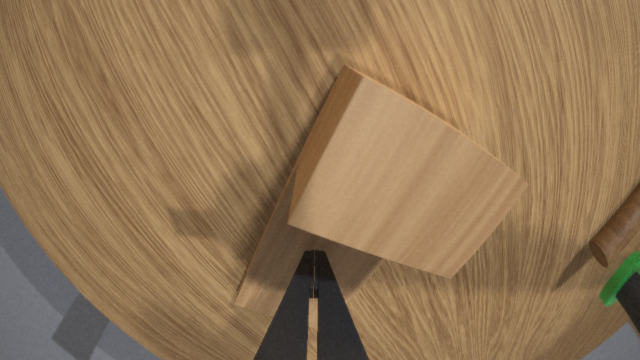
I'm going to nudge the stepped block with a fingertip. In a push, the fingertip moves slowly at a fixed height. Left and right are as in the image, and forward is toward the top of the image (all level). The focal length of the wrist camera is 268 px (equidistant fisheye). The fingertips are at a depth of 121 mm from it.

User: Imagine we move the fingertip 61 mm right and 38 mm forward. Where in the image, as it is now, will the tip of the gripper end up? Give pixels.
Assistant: (458, 182)

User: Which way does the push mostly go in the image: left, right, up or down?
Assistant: right

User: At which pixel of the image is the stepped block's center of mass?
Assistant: (360, 211)

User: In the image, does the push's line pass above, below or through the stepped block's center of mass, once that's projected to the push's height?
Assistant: Below it

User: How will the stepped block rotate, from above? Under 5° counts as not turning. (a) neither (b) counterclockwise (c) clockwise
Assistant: b
